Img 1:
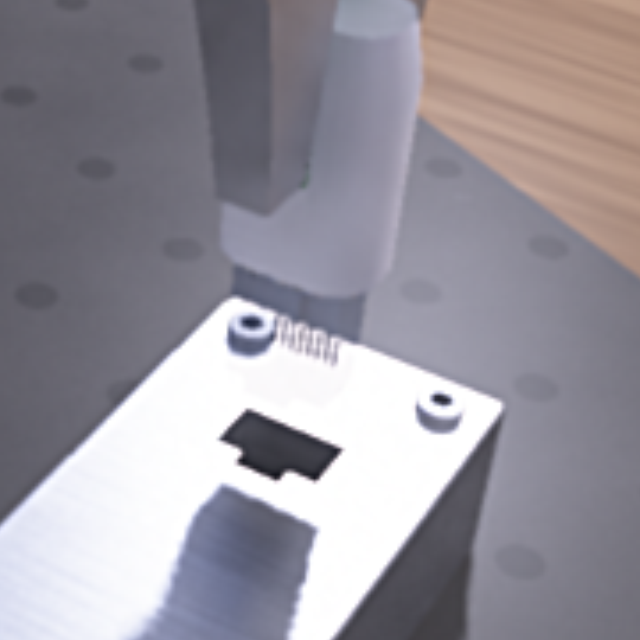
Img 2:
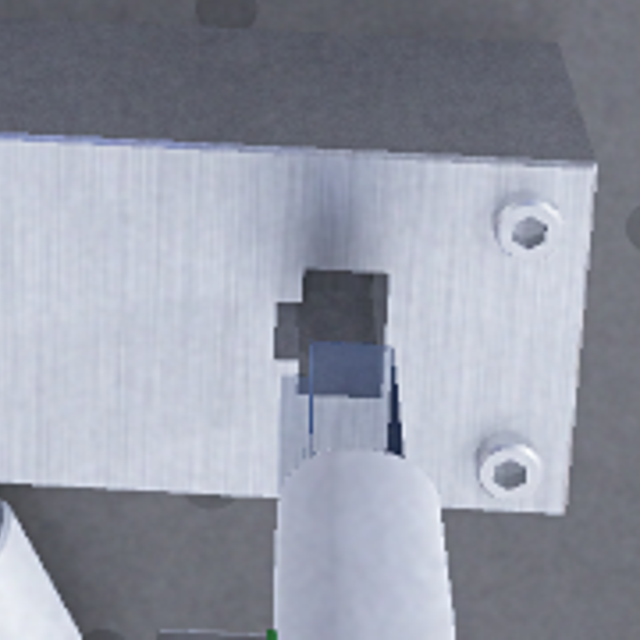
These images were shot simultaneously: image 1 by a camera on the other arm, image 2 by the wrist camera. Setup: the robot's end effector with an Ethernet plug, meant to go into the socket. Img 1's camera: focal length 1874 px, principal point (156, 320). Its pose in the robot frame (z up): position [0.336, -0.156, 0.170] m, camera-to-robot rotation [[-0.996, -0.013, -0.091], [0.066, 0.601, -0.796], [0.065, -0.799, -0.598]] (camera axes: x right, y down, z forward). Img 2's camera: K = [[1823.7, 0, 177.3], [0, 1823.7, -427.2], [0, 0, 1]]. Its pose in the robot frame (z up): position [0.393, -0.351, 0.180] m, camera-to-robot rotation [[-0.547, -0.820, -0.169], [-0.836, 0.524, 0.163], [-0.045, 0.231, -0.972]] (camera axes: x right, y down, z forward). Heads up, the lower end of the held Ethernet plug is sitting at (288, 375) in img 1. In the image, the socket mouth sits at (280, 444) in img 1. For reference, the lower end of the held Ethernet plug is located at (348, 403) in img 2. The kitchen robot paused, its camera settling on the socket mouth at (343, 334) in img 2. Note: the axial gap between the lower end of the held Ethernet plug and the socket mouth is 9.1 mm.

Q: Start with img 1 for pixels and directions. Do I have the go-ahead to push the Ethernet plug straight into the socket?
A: Yes. It's lined up and straight, so guide it straight in.

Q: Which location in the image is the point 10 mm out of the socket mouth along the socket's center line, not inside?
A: (291, 369)

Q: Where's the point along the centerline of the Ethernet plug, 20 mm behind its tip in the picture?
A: (309, 212)

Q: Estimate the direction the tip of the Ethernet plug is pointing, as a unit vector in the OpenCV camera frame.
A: [-0.06, 0.80, 0.60]

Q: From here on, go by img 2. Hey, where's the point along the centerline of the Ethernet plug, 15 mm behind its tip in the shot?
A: (356, 542)

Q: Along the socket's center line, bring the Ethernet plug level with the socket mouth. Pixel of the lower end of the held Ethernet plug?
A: (343, 332)

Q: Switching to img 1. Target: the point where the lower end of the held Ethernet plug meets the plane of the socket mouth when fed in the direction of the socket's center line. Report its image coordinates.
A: (278, 443)

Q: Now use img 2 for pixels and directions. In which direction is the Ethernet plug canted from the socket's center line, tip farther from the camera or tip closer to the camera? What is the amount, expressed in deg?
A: 0 deg
